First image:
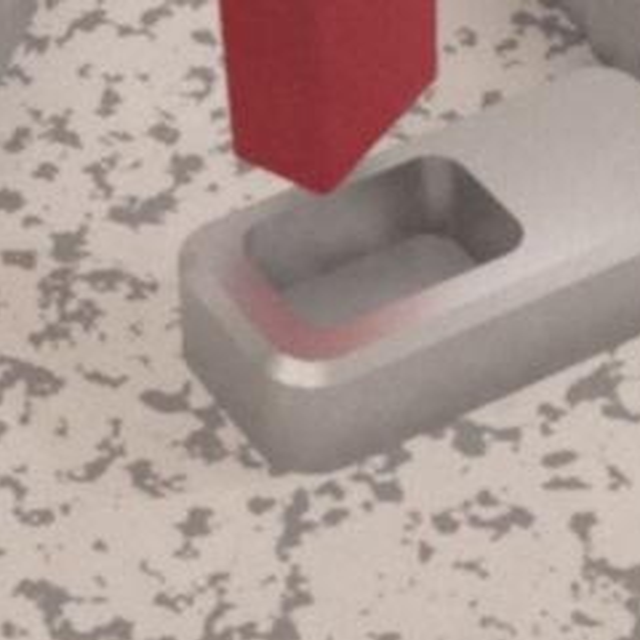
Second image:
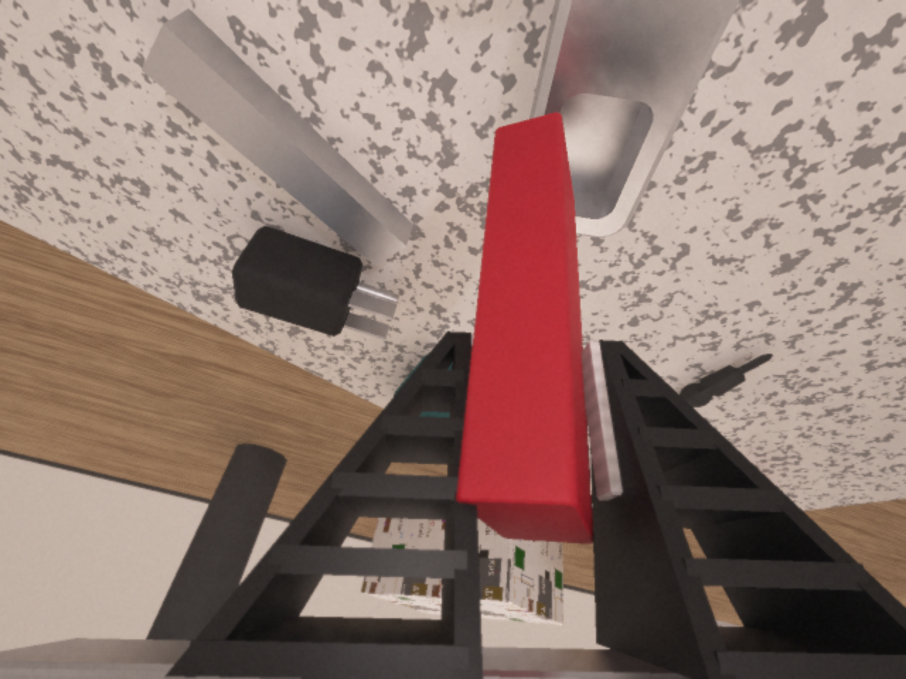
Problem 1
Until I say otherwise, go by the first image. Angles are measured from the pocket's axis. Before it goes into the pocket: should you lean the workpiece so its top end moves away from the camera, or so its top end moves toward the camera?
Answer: away
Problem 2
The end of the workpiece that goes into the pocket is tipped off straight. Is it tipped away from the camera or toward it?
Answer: away
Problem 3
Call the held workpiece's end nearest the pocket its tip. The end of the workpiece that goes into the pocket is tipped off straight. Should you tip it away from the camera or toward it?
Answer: toward
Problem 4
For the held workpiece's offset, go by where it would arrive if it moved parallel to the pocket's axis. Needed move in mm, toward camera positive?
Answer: 11.4 mm
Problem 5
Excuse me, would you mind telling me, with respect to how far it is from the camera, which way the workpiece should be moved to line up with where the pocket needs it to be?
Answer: Nearer the camera
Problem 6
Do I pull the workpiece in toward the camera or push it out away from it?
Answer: Pull it in toward the camera, 11.4 mm.
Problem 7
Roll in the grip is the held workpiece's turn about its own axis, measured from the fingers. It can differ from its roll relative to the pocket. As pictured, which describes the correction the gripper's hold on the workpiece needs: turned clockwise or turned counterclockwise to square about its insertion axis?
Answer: It needs to be turned clockwise.
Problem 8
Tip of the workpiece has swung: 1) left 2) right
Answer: 2
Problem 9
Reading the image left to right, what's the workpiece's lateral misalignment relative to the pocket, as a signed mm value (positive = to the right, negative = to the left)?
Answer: -5.7 mm
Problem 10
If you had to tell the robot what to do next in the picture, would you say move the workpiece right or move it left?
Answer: I'd say move it right.
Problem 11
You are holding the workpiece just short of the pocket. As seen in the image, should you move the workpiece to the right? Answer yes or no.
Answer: Yes
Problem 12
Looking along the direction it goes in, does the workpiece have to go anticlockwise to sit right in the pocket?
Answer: No
